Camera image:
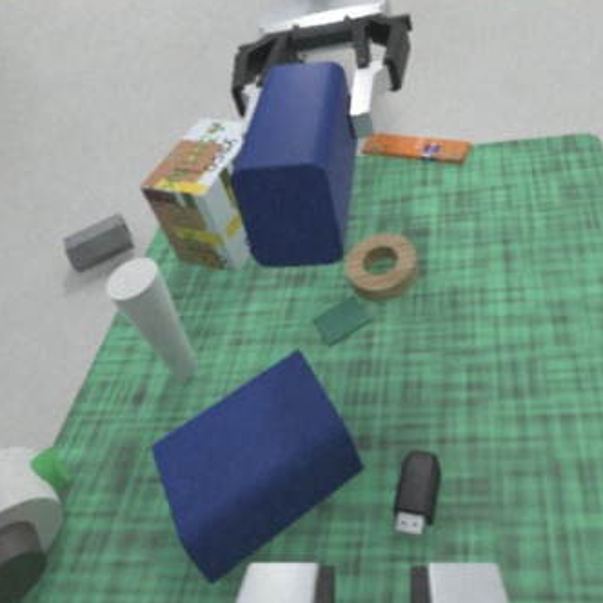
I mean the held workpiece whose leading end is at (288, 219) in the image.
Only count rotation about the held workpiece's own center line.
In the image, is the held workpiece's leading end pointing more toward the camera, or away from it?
Toward
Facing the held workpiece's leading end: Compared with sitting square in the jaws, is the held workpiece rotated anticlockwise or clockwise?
Clockwise
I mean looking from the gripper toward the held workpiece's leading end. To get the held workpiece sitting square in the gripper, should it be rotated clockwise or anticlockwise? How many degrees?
Clockwise, 5°
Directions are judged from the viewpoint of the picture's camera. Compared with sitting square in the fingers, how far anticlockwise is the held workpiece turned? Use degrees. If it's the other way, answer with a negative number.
-5
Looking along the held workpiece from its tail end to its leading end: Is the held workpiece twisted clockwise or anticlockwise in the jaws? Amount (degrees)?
Anticlockwise, 5°
